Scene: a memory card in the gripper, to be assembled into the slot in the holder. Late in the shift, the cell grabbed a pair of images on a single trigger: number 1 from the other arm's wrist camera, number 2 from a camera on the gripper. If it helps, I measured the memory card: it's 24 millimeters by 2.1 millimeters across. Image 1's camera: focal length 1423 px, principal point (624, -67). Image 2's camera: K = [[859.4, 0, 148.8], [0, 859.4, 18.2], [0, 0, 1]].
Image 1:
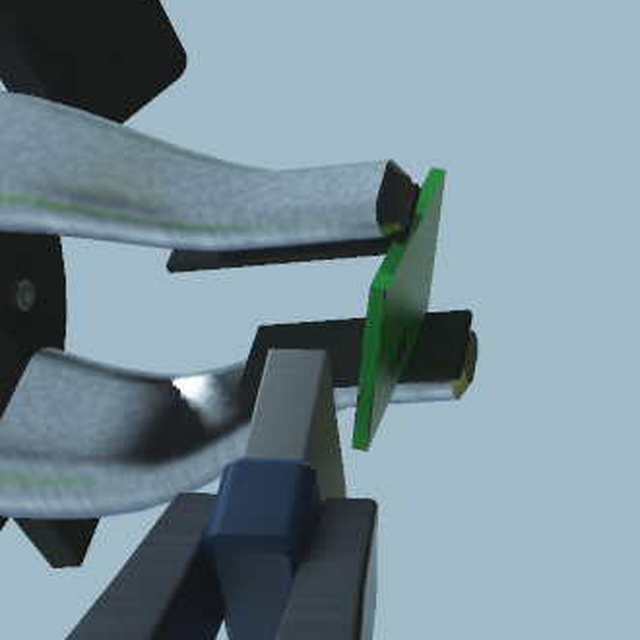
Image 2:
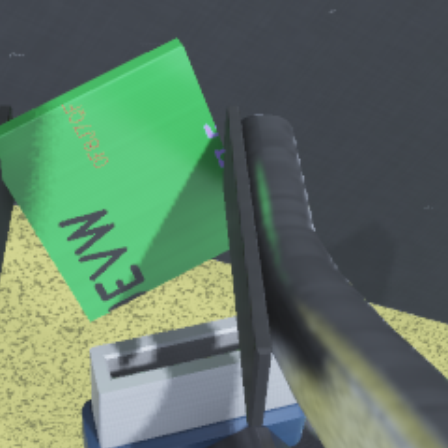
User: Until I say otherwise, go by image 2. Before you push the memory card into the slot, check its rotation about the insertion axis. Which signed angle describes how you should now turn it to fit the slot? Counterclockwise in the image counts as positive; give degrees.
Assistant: -5°
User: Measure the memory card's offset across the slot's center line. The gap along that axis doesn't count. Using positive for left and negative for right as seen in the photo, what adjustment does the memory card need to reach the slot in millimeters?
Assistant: -4 mm
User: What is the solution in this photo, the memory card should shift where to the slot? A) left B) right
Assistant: B
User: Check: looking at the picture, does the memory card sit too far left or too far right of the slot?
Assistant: Too far left
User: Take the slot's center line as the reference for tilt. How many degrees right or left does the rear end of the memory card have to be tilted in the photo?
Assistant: 20° right.
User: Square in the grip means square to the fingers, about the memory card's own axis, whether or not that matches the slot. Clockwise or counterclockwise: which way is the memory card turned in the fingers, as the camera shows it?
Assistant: counterclockwise
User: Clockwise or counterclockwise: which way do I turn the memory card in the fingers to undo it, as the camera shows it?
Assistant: clockwise
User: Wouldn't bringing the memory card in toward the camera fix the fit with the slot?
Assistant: Yes
